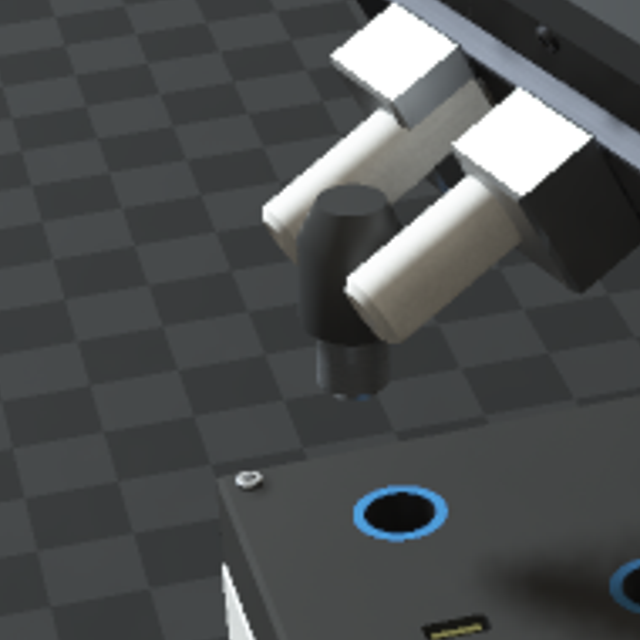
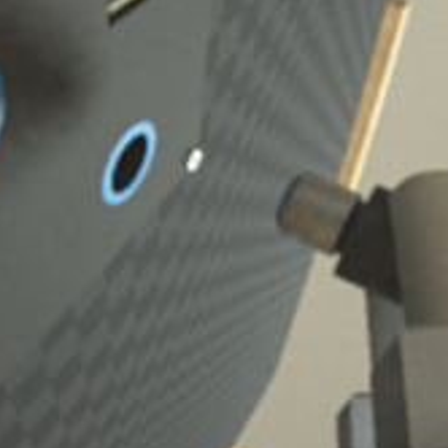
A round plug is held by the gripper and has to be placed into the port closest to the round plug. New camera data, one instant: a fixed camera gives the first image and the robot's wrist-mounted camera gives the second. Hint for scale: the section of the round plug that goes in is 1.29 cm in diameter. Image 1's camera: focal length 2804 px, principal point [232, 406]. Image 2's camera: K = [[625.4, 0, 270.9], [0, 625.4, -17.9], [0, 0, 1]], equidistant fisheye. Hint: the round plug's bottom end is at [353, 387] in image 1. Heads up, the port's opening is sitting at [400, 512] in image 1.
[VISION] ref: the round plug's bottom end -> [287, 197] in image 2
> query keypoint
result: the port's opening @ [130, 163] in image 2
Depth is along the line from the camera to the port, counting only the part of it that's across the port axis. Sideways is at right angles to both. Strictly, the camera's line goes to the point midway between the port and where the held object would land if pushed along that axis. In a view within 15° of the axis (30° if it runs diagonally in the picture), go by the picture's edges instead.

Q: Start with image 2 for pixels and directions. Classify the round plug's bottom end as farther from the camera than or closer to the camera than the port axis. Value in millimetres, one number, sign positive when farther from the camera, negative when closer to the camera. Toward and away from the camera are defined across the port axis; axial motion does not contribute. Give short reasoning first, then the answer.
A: Image 2: tip at [287, 197], port at [130, 163]
Image 1: tip at [353, 387], port at [400, 512]
Let g be the gap along the axis, d the offset away from image 2's camera, and s the offset downward in image 2
s ≈ -6.6 mm
In image 2 it looks 28.4 mm out along the axis: 0.92 g + 0.4 d + 0.01 s = 28.4
In image 1 it looks -6.7 mm across the axis (right is positive): -0.8 d + 0.6 s = -6.7
Solving: g = 29.5 mm, d = 3.4 mm
So: 3.4
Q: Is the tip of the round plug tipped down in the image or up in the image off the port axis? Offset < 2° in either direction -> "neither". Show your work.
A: Tip at [287, 197]
20 mm back along its center line: [386, 243]
If it were straight, that would be at [388, 238]
The difference has a component of 5.7 px down in the image
At about 5.53 px/mm, that's 5.7 / 5.53 = 1.0 mm
Its tail end leans asin(1.0 / 20) = 3° that way, so its tip points up in the image
So: Up
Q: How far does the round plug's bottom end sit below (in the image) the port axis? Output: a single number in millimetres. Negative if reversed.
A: -6.6
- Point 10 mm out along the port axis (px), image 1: [397, 467]
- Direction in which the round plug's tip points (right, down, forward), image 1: [0.03, 0.86, 0.51]
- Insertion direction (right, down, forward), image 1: [0.09, 0.84, 0.53]
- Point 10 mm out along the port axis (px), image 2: [174, 185]
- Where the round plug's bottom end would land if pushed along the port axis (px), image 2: [150, 137]
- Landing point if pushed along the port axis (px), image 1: [363, 525]
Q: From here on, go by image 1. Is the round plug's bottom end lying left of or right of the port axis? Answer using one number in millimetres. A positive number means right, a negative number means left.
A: -6.8
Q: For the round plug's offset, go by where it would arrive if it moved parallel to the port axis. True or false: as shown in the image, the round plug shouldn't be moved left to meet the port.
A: True
